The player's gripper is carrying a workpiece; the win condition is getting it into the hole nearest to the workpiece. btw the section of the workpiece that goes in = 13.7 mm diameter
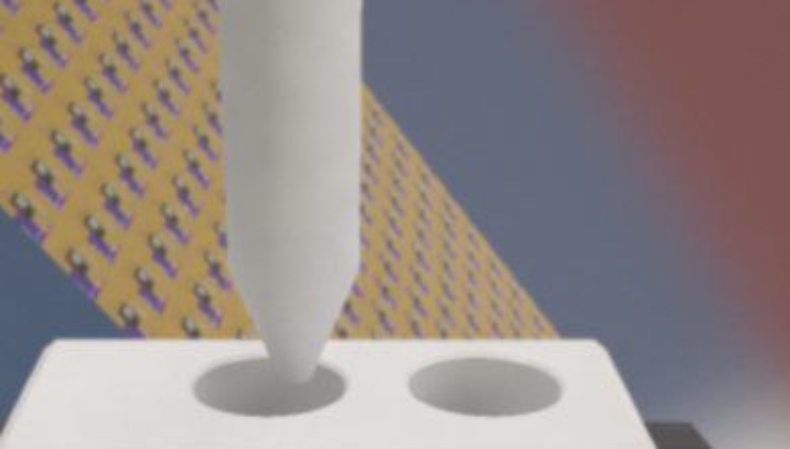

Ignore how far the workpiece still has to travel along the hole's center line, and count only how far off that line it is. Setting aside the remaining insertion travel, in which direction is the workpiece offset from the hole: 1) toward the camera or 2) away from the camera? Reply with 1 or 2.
2
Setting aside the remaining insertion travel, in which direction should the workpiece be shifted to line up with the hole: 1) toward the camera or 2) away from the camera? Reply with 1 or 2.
1
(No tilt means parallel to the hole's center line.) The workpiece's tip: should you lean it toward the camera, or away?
away
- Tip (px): (295, 377)
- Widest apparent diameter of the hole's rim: 153 px
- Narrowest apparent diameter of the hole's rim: 61 px
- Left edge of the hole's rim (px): (192, 383)
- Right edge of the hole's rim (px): (346, 381)
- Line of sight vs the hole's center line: 67°
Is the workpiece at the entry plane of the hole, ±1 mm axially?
Yes
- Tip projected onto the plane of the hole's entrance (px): (295, 379)
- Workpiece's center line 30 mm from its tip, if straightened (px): (292, 95)
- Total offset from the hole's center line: 3.0 mm
